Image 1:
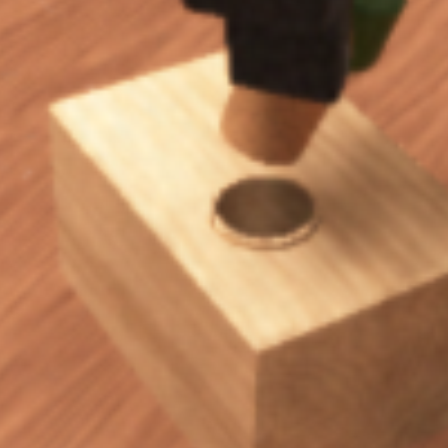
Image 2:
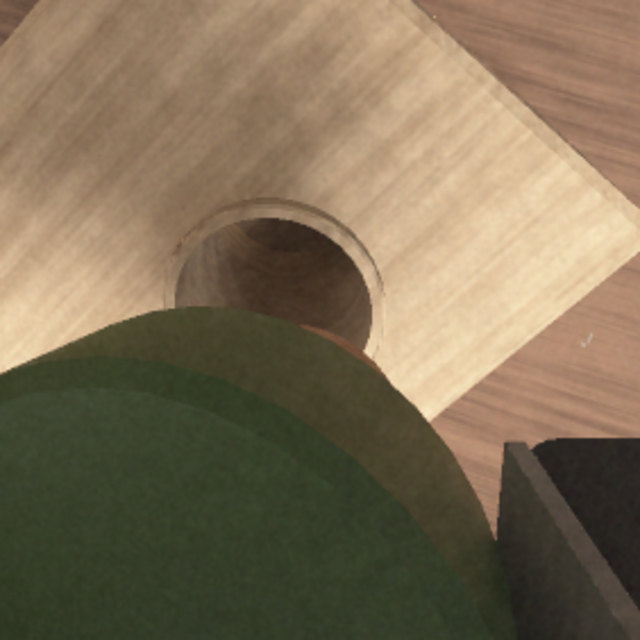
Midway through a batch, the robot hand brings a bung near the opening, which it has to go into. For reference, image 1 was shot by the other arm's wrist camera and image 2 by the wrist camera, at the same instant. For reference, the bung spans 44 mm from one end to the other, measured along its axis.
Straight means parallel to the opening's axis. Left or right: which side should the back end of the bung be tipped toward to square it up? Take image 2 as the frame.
Right

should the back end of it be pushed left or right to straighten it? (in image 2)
right

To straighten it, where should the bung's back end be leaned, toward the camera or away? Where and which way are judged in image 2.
It should be leaned away from the camera.

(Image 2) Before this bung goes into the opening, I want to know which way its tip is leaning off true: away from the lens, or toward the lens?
Away from the lens
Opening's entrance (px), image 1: (264, 206)
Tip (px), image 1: (260, 138)
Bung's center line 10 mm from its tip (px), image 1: (277, 101)
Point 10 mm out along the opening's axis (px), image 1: (265, 171)
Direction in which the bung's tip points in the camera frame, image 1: [-0.36, 0.77, 0.52]
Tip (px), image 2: (298, 435)
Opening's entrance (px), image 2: (271, 310)
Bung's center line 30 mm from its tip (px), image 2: (210, 600)
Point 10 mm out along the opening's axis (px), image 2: (264, 356)
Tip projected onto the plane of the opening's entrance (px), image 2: (305, 317)
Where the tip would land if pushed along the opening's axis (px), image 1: (257, 216)

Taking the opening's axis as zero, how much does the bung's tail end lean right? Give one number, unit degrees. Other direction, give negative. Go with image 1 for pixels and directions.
19.5

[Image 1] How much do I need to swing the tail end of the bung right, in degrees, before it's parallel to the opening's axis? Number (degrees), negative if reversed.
-19.5

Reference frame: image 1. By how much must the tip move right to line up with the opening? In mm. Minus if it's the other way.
1.5

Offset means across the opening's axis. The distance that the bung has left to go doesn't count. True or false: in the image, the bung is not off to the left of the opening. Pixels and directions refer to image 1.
False
